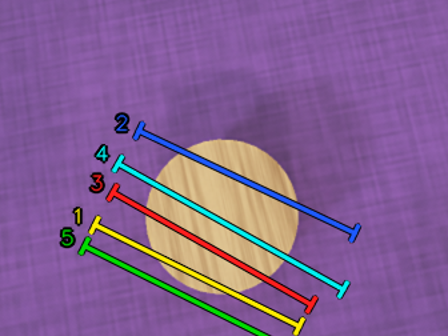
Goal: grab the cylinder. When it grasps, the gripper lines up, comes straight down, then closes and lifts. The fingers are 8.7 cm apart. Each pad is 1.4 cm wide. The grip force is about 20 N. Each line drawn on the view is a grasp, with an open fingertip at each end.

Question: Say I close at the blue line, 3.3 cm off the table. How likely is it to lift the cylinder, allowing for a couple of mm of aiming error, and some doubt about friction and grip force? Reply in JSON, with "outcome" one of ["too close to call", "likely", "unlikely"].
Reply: {"outcome": "likely"}
